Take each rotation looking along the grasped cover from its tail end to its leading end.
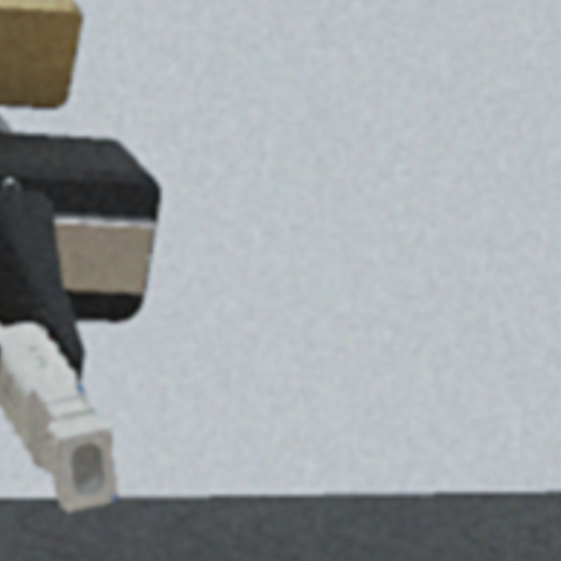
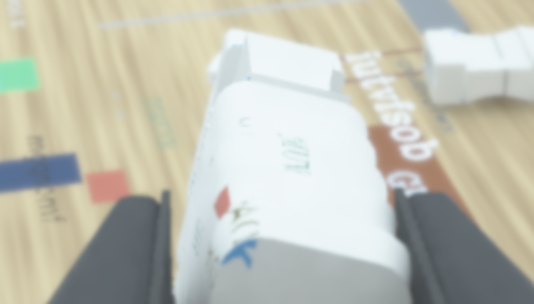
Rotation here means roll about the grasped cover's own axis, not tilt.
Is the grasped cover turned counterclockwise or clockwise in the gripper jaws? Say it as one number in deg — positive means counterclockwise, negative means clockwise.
-15
